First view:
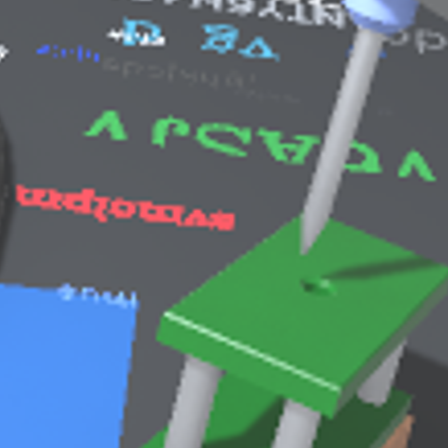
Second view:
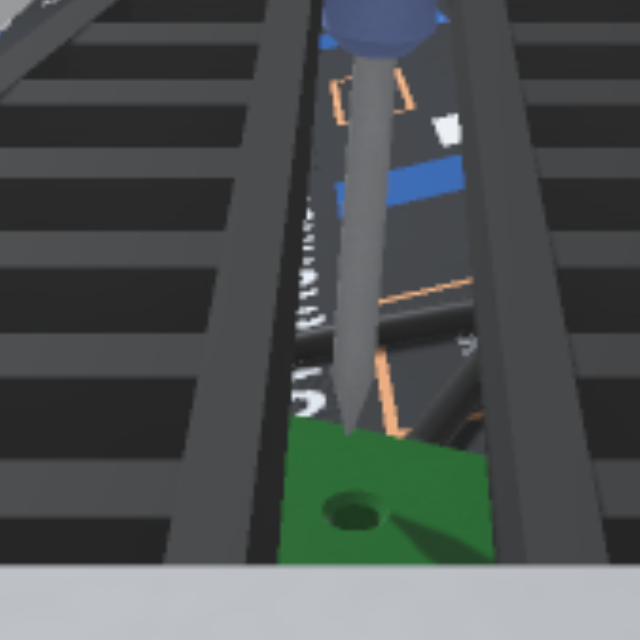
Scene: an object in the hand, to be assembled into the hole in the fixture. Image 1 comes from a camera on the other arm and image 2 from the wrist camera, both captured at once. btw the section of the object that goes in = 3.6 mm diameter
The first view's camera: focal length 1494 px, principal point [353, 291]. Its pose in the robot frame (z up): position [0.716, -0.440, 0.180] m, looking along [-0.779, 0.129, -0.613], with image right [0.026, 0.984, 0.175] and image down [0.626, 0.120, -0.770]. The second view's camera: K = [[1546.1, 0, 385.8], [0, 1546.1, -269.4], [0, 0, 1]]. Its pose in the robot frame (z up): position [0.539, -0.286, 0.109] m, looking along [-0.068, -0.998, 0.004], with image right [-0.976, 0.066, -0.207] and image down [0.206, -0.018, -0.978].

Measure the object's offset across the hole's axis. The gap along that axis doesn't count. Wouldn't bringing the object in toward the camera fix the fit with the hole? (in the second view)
Yes
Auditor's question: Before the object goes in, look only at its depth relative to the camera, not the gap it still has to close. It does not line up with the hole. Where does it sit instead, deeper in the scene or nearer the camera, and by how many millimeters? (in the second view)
Deeper in the scene, 3 mm
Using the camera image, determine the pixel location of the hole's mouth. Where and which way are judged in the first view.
[318, 286]
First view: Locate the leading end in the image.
[303, 254]
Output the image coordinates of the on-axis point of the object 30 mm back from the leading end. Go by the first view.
[364, 56]
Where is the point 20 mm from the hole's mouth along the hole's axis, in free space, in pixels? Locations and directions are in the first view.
[354, 162]
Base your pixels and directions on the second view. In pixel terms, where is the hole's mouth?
[355, 510]
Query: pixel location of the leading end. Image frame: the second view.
[348, 434]
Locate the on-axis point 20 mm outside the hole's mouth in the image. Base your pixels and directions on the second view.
[356, 280]
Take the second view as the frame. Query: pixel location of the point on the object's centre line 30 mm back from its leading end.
[372, 97]
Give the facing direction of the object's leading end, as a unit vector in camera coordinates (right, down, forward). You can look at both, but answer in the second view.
[-0.07, 0.99, 0.11]
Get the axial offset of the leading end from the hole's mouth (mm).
5 mm
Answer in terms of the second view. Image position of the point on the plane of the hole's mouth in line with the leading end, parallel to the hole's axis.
[348, 487]
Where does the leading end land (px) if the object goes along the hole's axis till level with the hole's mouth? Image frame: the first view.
[295, 282]
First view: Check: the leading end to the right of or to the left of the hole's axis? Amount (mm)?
Left, 3 mm
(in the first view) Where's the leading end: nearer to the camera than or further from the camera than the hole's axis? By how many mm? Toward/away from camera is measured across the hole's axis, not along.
Nearer, 1 mm
